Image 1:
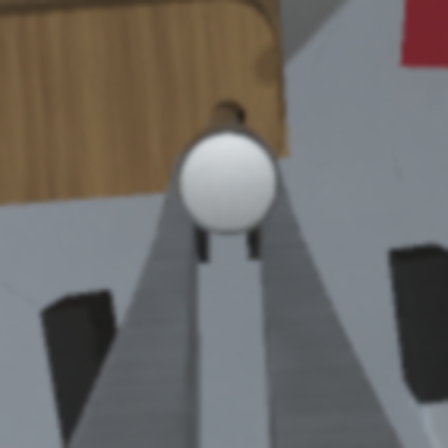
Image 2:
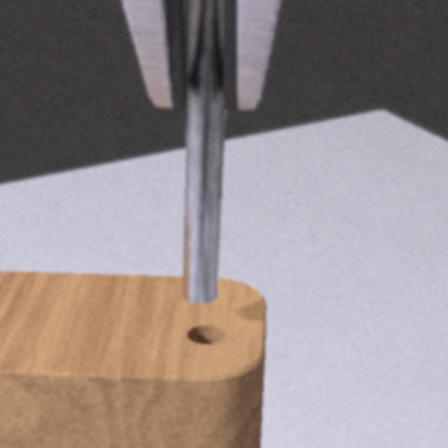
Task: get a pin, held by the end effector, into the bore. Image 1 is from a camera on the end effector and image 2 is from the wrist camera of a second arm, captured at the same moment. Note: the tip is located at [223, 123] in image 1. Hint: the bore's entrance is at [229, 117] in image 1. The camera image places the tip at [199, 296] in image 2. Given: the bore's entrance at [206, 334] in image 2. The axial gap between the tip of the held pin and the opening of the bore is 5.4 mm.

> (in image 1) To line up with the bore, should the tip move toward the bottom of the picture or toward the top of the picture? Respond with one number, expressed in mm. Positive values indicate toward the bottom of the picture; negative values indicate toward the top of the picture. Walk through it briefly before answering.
Tip at [223, 123], bore at [229, 117]
Gap along the axis ≈ 5.4 mm
Pushed straight in, it lands at [223, 118]
Its miss has a component of 1.0 px toward the bottom of the picture
Scale that way ≈ 7.16 px/mm
Offset = 1.0 / 7.16 = 0.1 mm
Answer: -0.1
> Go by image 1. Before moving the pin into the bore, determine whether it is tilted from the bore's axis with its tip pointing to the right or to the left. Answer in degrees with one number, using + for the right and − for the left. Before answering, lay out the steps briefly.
Tip at [223, 123]
50 mm back along its center line: [227, 171]
If it were straight, that would be at [216, 195]
The difference has a component of 10.9 px to the right
At about 9.81 px/mm, that's 10.9 / 9.81 = 1.1 mm
Its rear end leans asin(1.1 / 50) = 1° that way, so its tip points to the left
Answer: -1
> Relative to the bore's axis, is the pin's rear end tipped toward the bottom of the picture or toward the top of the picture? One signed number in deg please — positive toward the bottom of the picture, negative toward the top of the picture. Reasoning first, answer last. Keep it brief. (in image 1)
Tip at [223, 123]
50 mm back along its center line: [227, 171]
If it were straight, that would be at [216, 195]
The difference has a component of 23.8 px toward the top of the picture
At about 9.84 px/mm, that's 23.8 / 9.84 = 2.4 mm
Its rear end leans asin(2.4 / 50) = 3° that way, so its tip points toward the bottom of the picture
Answer: -3
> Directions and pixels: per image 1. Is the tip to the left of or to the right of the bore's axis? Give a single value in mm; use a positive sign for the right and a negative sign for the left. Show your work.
Tip at [223, 123], bore at [229, 117]
Gap along the axis ≈ 5.4 mm
Pushed straight in, it lands at [223, 118]
Its miss has a component of 5.6 px to the left
Scale that way ≈ 7.02 px/mm
Offset = 5.6 / 7.02 = 0.8 mm
Answer: -0.8
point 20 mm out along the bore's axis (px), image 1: [227, 139]
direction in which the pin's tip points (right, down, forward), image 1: [-0.03, -0.30, 0.95]
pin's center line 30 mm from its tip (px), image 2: [209, 34]
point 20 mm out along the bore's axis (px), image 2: [207, 180]
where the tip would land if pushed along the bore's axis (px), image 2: [199, 334]
